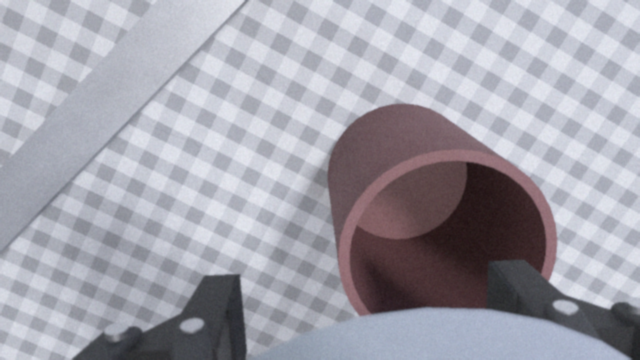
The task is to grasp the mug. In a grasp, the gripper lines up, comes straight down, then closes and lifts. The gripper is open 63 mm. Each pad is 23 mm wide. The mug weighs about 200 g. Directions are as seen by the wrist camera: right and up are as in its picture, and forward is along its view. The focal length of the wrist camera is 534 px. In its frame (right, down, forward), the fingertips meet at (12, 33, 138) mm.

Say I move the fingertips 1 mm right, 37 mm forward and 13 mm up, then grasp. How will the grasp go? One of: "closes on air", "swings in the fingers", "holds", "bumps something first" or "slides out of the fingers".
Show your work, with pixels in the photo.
Open fingertips: (263, 245) and (455, 236)
Their height above the table: 86 mm
Way in: clear.
The fingers overlap it by 6 mm from their tips.
Width at the pads: 7 mm
Once gripped, the pads press on it about 5° from head-on.
Weight: about 200 g
Center of mass: (426, 212), 38 mm horizontally from the middle of where it's gripped
The pads can hold that.
Answer: holds

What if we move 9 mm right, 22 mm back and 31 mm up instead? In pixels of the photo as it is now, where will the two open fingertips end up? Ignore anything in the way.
(269, 197) and (557, 184)

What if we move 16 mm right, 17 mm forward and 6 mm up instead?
(306, 277) and (521, 267)

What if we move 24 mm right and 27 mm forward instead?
(332, 291) and (535, 281)

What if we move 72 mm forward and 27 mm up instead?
(270, 198) and (429, 191)

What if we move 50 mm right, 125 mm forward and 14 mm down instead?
(382, 277) and (509, 271)

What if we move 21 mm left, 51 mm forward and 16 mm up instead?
(204, 232) and (381, 223)

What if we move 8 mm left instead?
(214, 313) and (457, 301)
